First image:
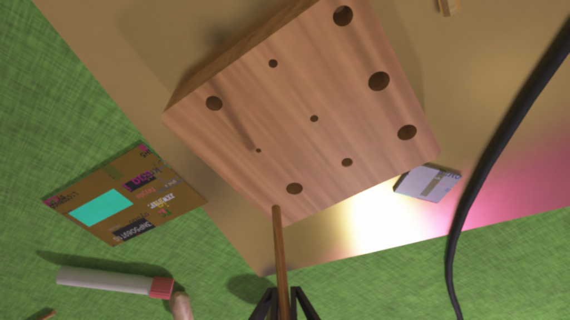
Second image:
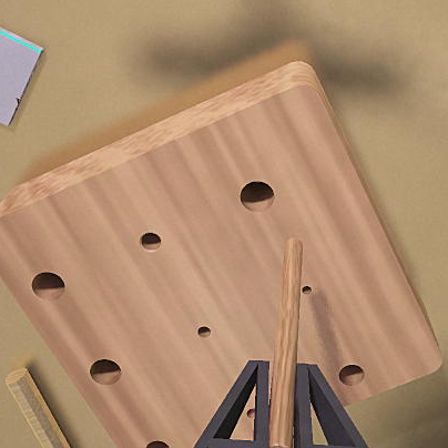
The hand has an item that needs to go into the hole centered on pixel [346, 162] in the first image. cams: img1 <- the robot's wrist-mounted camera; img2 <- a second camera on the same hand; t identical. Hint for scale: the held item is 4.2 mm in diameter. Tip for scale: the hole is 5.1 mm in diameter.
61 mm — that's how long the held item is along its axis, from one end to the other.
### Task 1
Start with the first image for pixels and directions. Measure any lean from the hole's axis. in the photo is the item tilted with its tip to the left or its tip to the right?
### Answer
left

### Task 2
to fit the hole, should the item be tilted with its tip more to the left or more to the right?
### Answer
right

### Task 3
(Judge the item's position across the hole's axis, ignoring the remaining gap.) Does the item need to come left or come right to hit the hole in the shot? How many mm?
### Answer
Right, 36 mm

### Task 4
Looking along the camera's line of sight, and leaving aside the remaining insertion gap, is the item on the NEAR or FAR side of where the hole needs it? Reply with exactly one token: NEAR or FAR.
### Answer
FAR

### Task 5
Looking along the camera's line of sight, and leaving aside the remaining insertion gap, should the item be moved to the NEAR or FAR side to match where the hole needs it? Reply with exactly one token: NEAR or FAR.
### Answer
NEAR
